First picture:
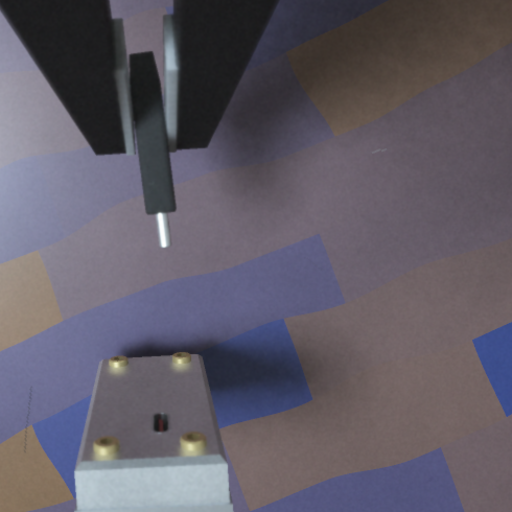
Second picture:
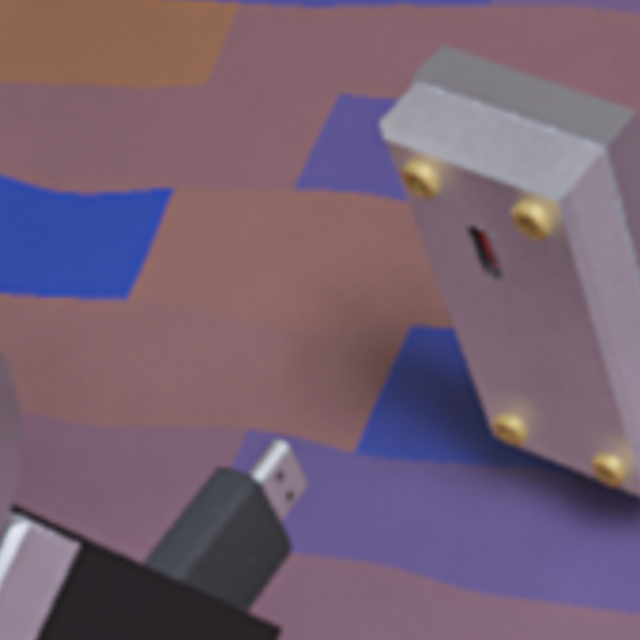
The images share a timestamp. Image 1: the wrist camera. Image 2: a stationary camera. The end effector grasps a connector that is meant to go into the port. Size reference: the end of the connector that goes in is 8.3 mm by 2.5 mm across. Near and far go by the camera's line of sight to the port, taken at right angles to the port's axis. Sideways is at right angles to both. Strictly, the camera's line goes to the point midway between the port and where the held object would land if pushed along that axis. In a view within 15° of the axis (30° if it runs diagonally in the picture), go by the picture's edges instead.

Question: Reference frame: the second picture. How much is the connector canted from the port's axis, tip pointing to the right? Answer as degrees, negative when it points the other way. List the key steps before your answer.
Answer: Tip at [292, 462]
10 mm back along its center line: [243, 526]
If it were straight, that would be at [238, 524]
The difference has a component of 4.3 px to the right
At about 9.12 px/mm, that's 4.3 / 9.12 = 0.5 mm
Its rear end leans asin(0.5 / 10) = 3° that way, so its tip points to the left
Final answer: -3
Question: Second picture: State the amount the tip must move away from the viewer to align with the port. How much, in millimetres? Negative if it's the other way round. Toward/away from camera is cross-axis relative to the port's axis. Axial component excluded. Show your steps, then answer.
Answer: The second picture: tip at [292, 462], port at [484, 252]
The first picture: tip at [165, 244], port at [160, 422]
Let g be the gap along the axis, d the offset away from the second picture's camera, and s the offset to the right in the second picture
s ≈ -1.3 mm
In the second picture it looks 32.9 mm out along the axis: 0.88 g + 0.48 d = 32.9
In the first picture it looks 3.3 mm across the axis (right is positive): 0.63 d - 0.78 s = 3.3
Solving: g = 35.4 mm, d = 3.6 mm
Final answer: -3.6
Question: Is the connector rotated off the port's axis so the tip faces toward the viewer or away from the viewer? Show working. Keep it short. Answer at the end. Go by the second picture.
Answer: If it were straight, the connector would be seen about 68° from end-on
It's seen about 66° from end-on
Its rear end leans 68 - 66 = 2° toward the viewer, so its tip points away from the viewer
Final answer: away
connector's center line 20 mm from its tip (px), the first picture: [152, 144]
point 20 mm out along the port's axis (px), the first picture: [154, 324]
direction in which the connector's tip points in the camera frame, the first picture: [0.13, 0.99, 0.07]
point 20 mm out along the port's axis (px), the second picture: [387, 366]
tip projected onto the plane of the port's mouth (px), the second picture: [467, 256]
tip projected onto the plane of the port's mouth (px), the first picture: [176, 417]
